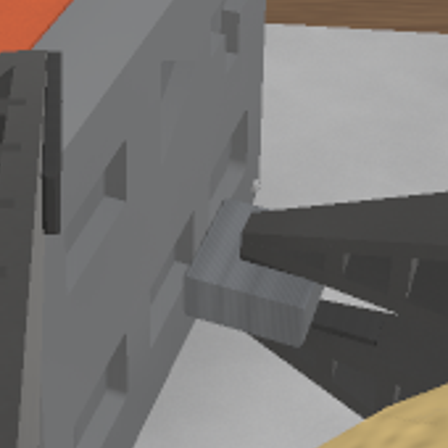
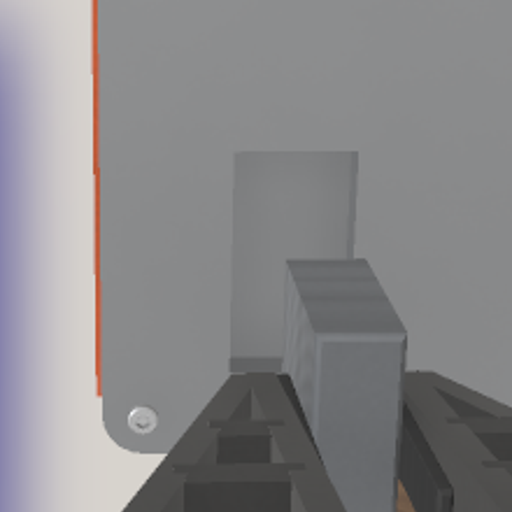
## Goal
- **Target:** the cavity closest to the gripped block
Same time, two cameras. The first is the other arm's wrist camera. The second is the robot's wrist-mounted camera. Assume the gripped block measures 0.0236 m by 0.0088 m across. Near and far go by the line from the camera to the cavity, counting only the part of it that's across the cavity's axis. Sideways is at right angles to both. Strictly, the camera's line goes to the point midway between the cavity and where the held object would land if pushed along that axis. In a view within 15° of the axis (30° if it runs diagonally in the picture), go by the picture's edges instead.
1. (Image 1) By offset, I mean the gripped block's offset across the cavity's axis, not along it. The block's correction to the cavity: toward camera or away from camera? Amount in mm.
Away from camera, 1.9 mm.

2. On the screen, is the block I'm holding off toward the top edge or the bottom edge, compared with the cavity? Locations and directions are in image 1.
bottom

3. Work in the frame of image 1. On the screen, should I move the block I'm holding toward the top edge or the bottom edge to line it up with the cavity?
top

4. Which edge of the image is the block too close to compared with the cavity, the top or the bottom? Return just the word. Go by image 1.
bottom
